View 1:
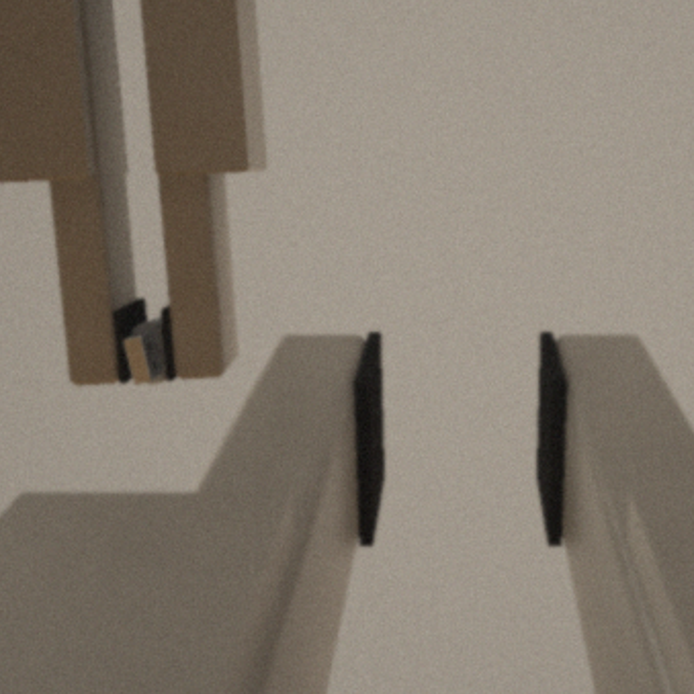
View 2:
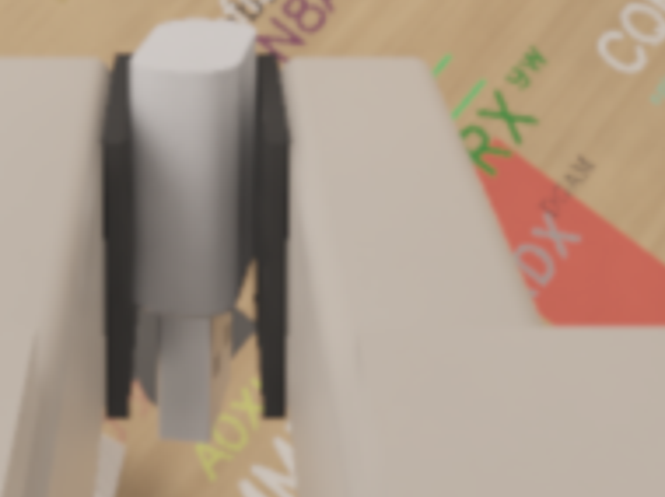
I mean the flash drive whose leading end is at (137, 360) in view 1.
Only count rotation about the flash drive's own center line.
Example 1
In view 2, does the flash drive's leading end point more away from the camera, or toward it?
away
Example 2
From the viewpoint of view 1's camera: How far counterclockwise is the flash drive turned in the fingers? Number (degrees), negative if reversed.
9.7
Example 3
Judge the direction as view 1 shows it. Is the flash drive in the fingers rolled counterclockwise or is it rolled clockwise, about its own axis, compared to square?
counterclockwise
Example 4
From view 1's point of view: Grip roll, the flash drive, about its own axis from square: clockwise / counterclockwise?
counterclockwise
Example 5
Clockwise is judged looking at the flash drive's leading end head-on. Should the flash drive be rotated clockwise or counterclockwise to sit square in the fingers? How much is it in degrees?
clockwise, 9.7 degrees
